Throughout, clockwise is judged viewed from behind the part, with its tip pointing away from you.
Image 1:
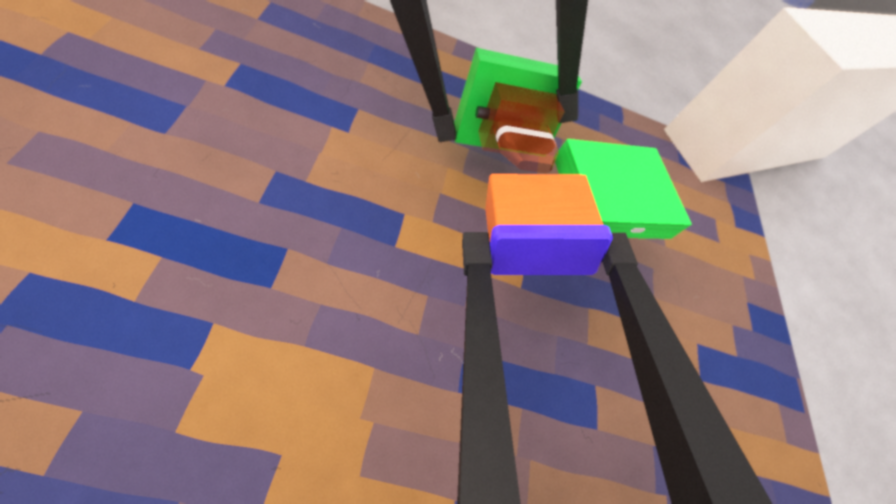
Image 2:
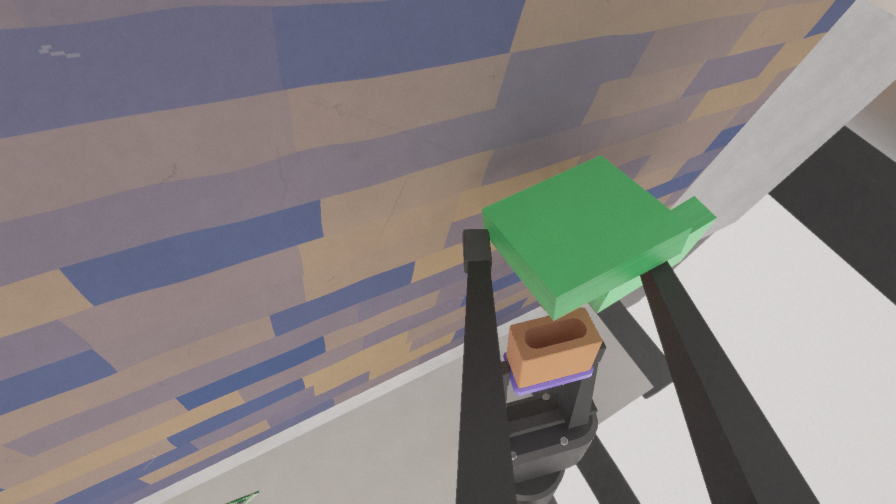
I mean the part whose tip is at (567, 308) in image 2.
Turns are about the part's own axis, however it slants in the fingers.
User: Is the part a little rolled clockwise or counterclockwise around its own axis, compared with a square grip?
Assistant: counterclockwise

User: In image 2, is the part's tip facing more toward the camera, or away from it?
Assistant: away

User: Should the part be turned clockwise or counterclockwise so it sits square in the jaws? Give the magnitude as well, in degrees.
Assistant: 26 deg clockwise
